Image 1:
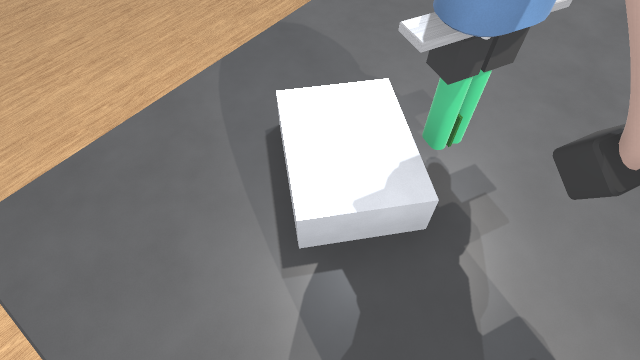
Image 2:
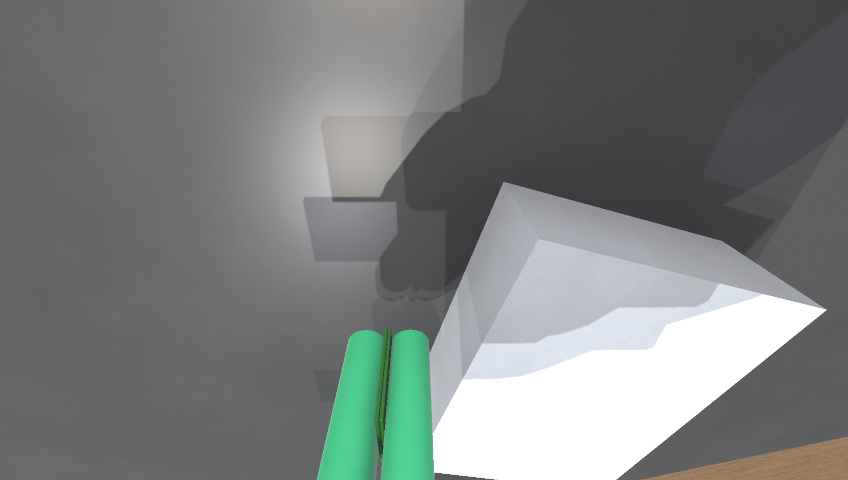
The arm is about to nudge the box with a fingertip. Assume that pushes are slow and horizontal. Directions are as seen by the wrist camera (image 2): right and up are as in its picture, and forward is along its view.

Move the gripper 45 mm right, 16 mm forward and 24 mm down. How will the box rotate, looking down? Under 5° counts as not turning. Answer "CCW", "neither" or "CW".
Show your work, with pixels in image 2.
The push goes from (389, 349) to (507, 397).
In image 2, it goes mostly right.
The center of mass is at (560, 361). Projected to the push's height, it's at (570, 384).
The push's line passes below the center of mass.
Pushing right, below the center of mass, turns it counterclockwise.
Answer: CCW
